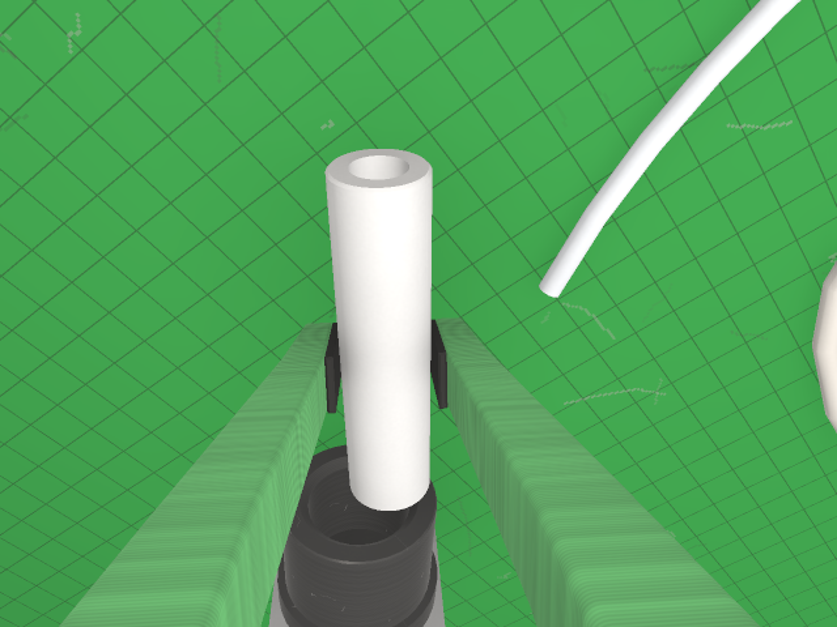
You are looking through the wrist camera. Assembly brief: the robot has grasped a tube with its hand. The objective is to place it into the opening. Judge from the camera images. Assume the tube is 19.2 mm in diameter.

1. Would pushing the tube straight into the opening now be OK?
No. Tilt the tube's tail end 3° to the right, pivoting on its tip. Move the tube 7.1 mm to the left and 2.7 mm toward the viewer. Then slide it straight in.
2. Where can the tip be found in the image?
(389, 479)
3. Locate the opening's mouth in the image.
(359, 497)
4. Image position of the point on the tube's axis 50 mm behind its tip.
(383, 306)
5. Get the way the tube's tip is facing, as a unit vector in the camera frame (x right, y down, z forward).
[0.00, 0.83, 0.56]
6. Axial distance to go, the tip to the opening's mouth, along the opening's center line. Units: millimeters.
3.5 mm
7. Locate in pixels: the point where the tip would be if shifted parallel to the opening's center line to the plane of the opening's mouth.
(389, 489)
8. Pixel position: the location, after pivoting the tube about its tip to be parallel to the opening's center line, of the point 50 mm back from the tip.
(398, 306)
